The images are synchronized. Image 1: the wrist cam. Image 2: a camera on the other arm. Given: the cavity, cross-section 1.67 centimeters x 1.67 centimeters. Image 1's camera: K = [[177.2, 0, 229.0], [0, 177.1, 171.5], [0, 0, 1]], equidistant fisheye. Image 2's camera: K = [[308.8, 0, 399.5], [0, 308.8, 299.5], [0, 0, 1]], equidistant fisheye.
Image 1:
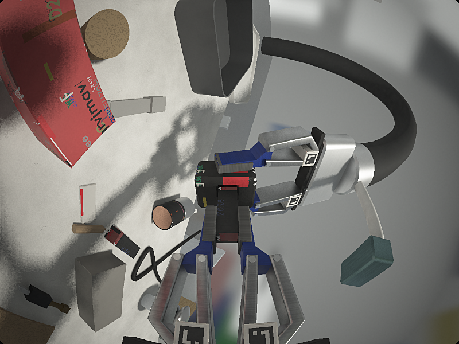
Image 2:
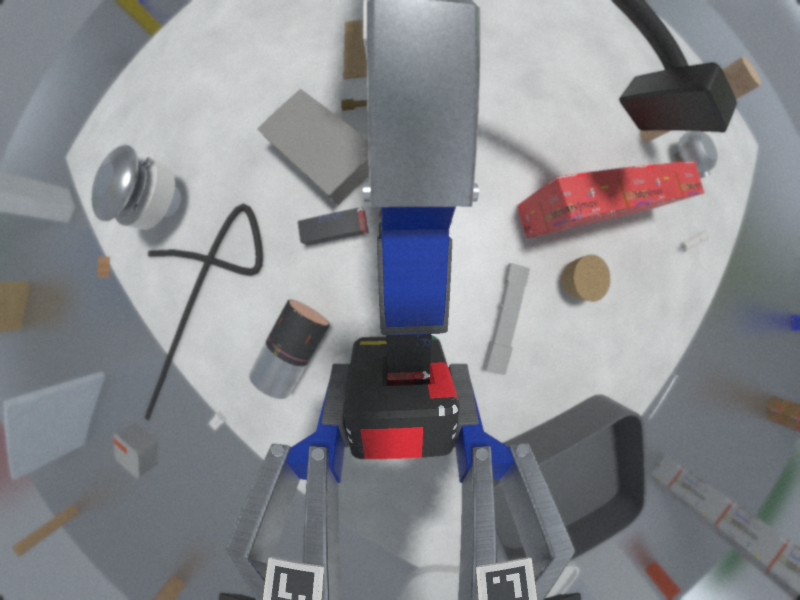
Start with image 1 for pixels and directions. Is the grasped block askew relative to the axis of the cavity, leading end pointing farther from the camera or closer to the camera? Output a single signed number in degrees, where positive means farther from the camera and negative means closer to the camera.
0
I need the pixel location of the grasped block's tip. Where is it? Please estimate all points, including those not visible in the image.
(227, 193)
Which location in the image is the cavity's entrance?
(227, 192)
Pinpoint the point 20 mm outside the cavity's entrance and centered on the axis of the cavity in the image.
(227, 210)
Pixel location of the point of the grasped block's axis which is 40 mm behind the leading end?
(227, 231)
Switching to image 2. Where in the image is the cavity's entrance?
(407, 369)
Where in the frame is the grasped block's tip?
(407, 368)
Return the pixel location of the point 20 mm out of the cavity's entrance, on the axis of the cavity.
(407, 325)
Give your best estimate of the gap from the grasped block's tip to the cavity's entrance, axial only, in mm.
0.9 mm
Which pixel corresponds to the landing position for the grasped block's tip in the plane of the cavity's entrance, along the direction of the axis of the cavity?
(407, 369)
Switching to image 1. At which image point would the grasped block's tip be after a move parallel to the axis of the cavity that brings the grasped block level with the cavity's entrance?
(227, 192)
